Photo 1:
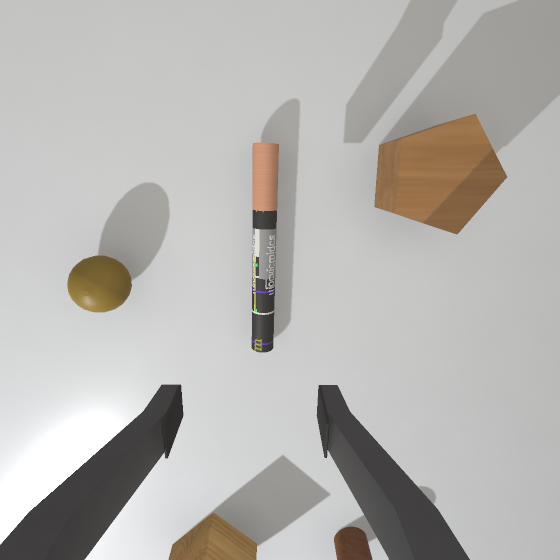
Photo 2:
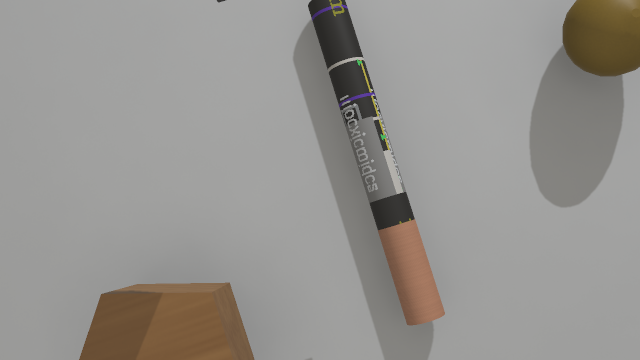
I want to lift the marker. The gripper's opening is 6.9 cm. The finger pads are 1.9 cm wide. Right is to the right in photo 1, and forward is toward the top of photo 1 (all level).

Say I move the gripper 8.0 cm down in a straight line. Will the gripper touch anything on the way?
No
